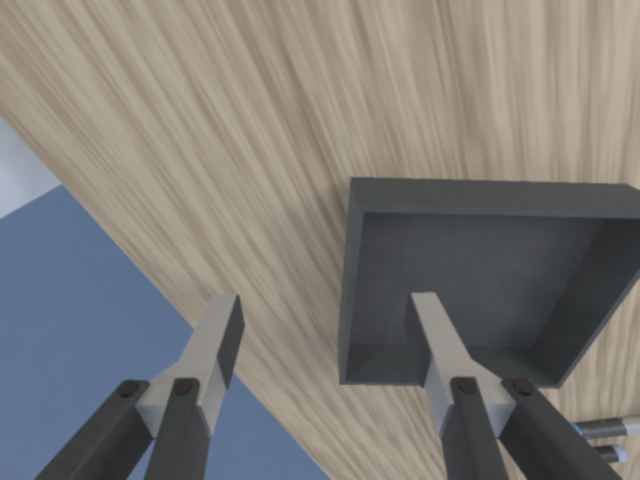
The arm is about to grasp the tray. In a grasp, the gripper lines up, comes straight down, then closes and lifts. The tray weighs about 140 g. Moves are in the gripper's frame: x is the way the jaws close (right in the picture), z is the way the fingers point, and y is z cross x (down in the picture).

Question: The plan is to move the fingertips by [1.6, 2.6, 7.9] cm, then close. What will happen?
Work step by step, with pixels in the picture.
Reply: Open fingertips: [298, 250] and [397, 249]
Their height above the table: 0.8 cm
Way in: clear.
The fingers overlap it by 2.9 cm from their tips.
Width at the pads: 0.4 cm
Once gripped, the pads press on it head-on.
Weight: about 140 g
Center of mass: [463, 287], 8.4 cm horizontally from the middle of where it's gripped
The pads can hold that.
Answer: It's held firmly, and lifts cleanly.

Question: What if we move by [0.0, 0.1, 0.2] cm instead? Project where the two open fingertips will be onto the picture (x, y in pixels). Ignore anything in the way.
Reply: [243, 308] and [404, 307]

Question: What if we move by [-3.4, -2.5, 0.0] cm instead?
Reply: [136, 258] and [318, 257]

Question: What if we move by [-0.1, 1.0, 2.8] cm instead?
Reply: [256, 282] and [388, 281]

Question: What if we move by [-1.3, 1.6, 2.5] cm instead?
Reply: [231, 296] and [362, 295]
